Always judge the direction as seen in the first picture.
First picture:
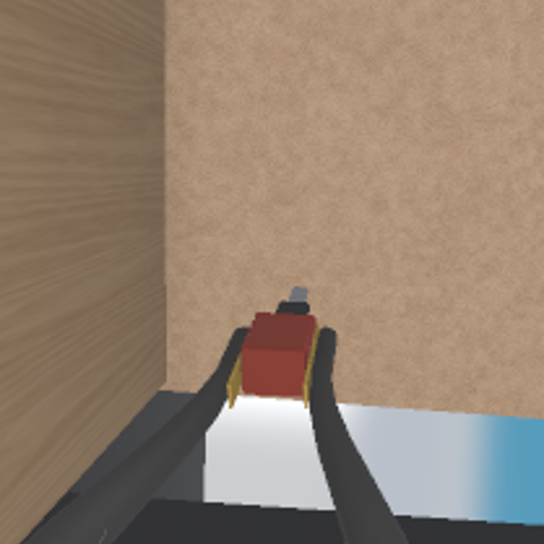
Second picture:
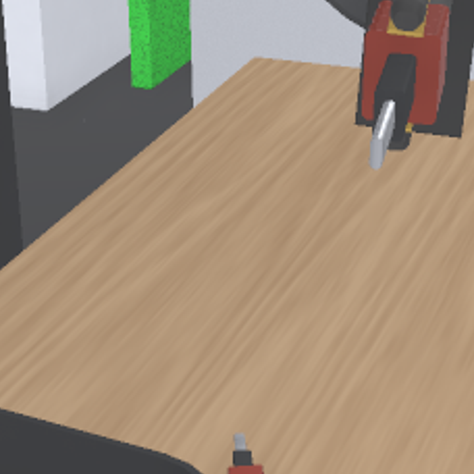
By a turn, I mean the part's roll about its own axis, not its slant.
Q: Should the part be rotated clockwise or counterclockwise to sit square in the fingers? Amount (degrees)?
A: 3° counterclockwise
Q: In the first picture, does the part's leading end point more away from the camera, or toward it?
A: away
